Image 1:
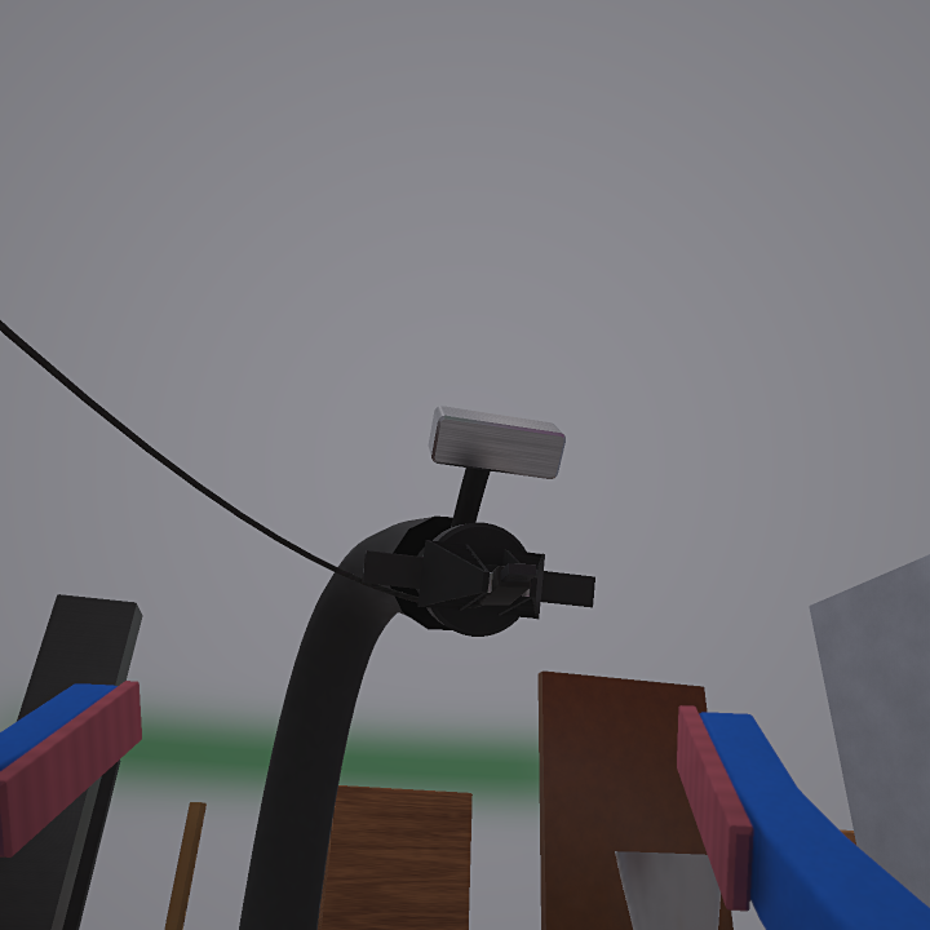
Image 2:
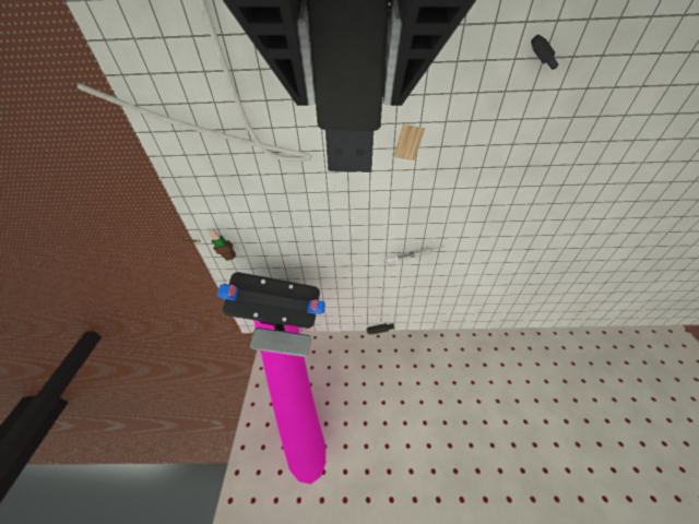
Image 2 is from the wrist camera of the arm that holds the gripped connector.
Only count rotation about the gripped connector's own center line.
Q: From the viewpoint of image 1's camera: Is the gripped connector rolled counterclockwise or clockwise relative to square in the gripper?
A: counterclockwise
